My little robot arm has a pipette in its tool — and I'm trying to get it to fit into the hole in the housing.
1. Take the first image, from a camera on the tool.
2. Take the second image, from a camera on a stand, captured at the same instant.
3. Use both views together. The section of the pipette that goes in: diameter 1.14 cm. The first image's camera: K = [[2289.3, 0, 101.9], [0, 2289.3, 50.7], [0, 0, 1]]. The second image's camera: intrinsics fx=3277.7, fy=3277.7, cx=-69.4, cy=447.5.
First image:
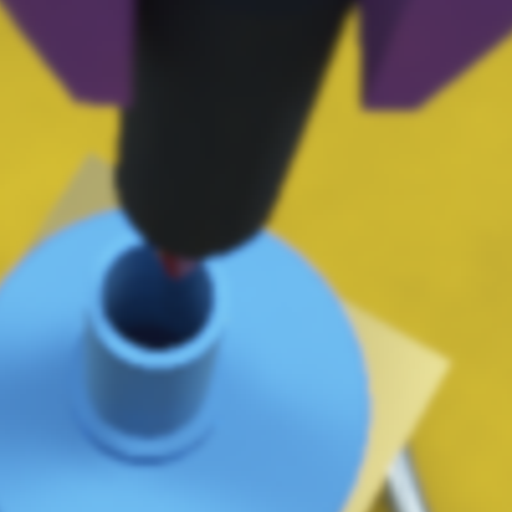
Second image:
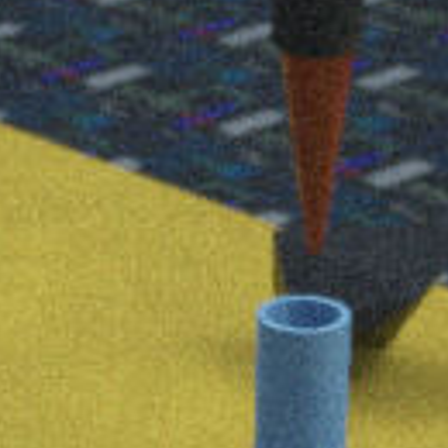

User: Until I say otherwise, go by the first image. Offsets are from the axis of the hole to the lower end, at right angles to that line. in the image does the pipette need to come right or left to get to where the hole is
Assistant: left

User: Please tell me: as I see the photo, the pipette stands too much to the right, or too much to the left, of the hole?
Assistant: Too much to the right

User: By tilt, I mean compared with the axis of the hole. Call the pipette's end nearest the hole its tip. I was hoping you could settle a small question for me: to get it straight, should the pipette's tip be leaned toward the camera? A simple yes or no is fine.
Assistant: Yes

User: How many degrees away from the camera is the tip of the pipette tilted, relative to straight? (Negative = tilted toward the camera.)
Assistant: 4°

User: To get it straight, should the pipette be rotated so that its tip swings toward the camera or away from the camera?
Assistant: Toward the camera
